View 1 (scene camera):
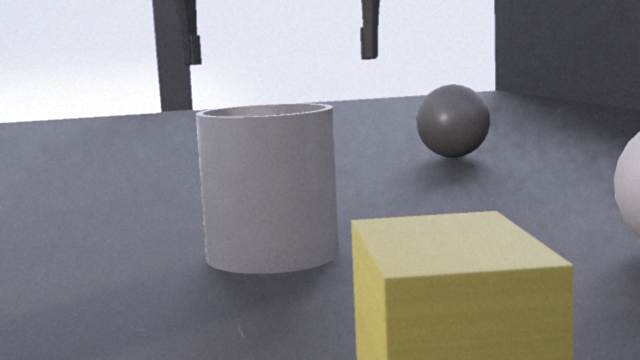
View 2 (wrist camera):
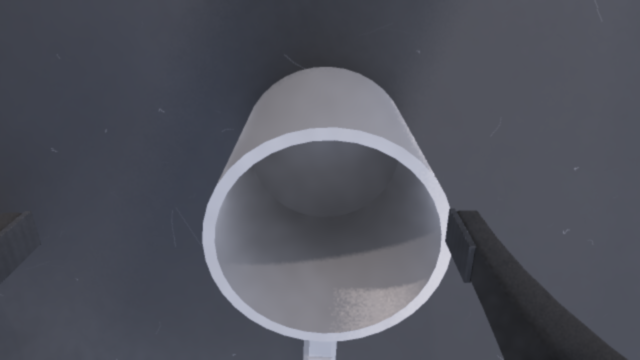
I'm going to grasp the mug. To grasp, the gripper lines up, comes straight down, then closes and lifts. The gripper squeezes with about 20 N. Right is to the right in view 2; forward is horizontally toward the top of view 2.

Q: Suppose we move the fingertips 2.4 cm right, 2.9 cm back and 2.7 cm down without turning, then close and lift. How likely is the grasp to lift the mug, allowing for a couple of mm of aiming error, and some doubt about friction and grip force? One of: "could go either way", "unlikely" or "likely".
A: could go either way

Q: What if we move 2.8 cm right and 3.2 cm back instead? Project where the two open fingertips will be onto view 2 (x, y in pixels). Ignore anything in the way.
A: (181, 337) and (543, 335)

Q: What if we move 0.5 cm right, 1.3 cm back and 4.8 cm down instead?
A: (146, 187) and (421, 185)

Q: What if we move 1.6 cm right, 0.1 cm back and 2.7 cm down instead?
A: (153, 179) and (480, 177)
